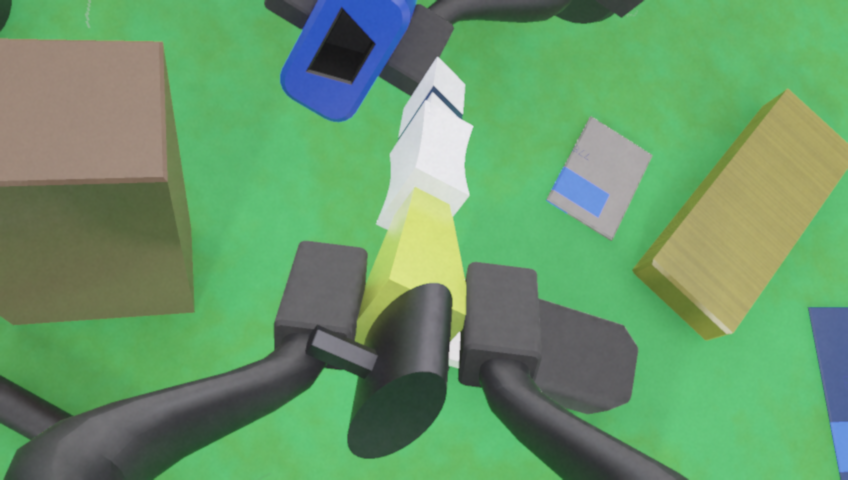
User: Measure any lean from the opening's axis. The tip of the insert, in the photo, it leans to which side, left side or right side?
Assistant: left

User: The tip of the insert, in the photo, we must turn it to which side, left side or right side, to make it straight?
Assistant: right

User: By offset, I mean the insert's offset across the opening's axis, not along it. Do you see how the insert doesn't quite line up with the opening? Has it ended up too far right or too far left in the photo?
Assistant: It's ended up too far right.

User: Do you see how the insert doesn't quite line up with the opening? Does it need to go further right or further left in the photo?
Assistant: It needs to go further left.

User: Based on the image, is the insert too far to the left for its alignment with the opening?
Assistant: No

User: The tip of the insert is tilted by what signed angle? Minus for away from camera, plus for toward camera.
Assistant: +7°

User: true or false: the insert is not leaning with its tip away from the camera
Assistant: true
